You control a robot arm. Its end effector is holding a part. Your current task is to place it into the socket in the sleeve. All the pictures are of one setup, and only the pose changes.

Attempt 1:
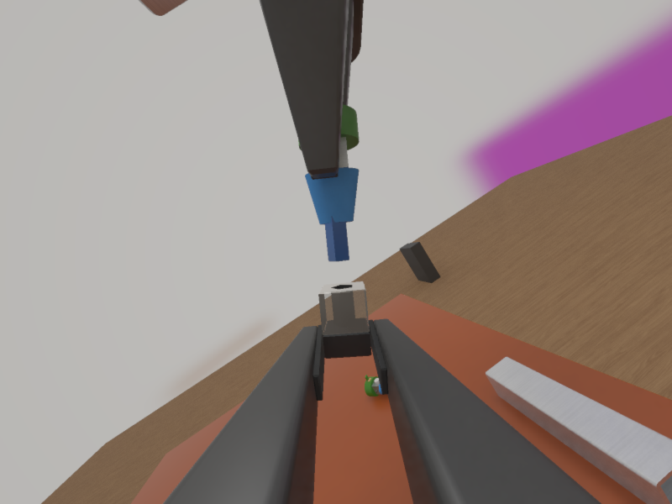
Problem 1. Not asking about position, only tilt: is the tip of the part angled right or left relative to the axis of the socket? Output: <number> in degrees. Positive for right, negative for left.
0
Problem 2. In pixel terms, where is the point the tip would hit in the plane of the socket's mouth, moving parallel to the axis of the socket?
(342,286)

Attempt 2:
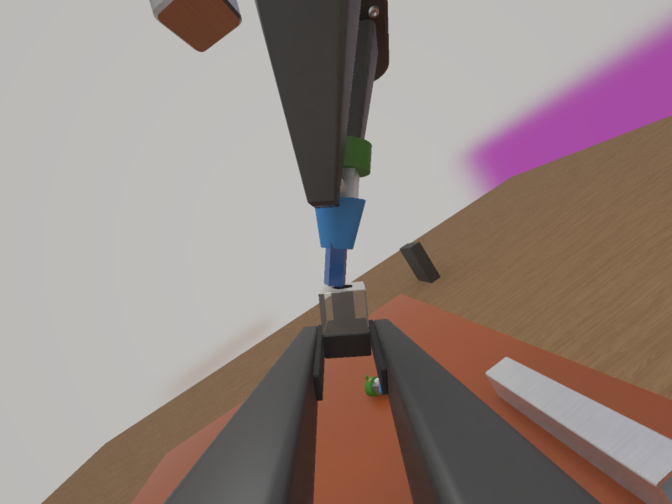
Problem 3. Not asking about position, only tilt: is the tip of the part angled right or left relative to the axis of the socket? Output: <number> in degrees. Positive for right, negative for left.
-8
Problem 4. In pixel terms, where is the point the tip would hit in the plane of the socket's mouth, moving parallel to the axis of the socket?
(335,286)

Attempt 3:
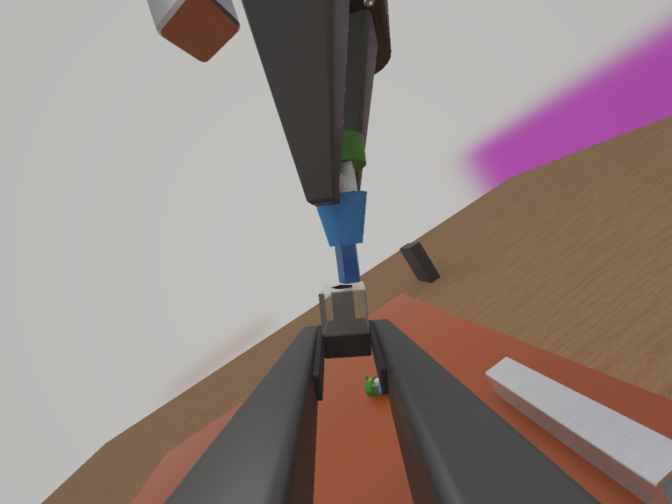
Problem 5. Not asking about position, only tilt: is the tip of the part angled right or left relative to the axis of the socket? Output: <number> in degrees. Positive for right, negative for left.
2
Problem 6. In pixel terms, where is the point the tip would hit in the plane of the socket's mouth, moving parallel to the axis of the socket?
(351,285)

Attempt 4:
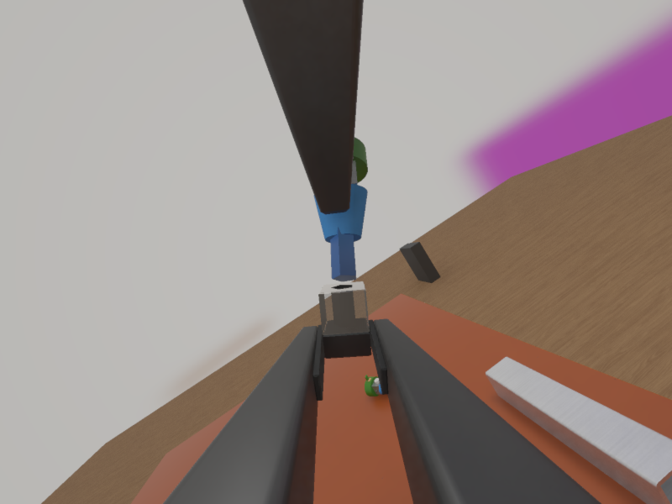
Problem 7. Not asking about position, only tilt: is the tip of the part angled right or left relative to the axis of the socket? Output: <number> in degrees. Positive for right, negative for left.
-2
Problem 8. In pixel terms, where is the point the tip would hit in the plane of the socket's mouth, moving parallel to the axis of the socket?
(346,294)

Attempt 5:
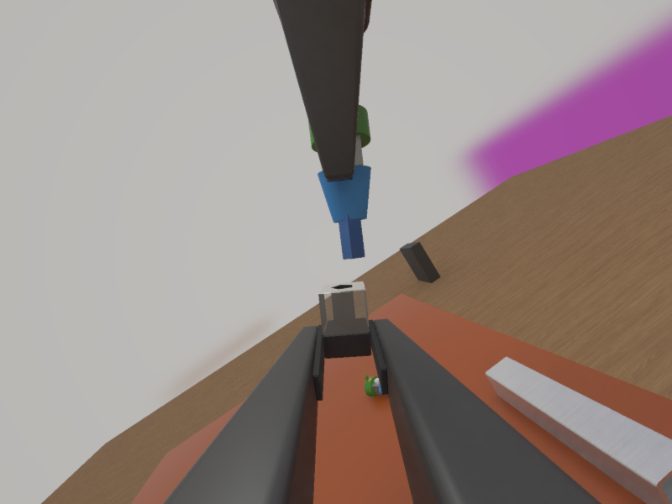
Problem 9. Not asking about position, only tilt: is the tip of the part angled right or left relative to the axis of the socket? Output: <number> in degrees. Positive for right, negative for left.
1
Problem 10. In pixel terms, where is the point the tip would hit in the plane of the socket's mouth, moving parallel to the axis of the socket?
(357,285)

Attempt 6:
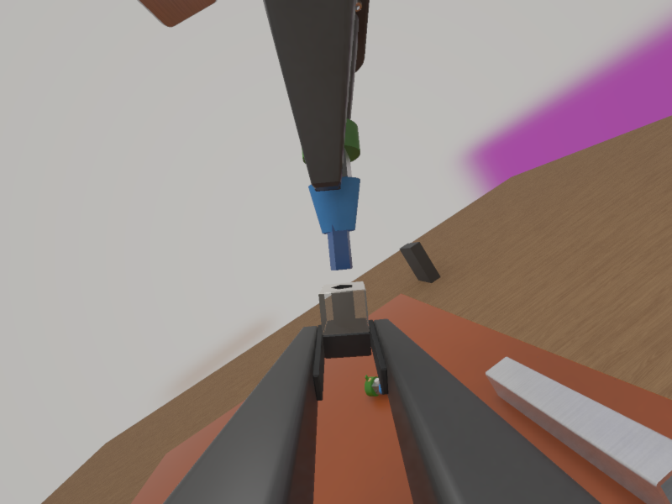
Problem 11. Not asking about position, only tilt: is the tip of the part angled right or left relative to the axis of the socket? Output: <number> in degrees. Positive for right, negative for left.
0
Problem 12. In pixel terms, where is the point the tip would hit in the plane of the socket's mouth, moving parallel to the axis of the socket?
(343,287)

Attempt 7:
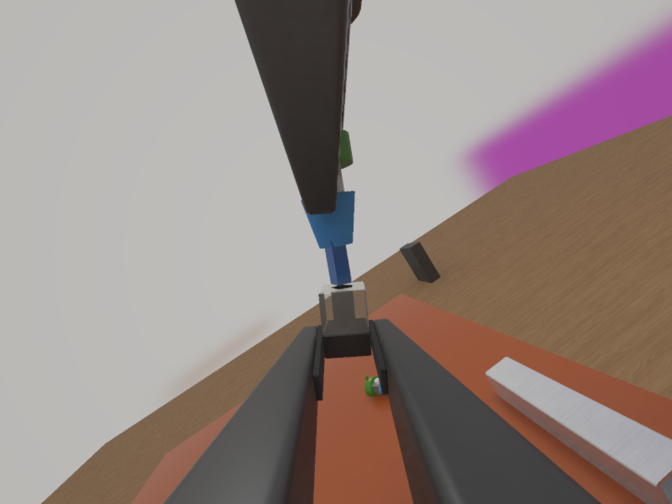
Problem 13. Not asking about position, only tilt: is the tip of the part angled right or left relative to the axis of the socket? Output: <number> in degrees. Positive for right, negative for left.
4
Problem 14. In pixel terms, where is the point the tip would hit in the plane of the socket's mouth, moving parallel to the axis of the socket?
(342,286)
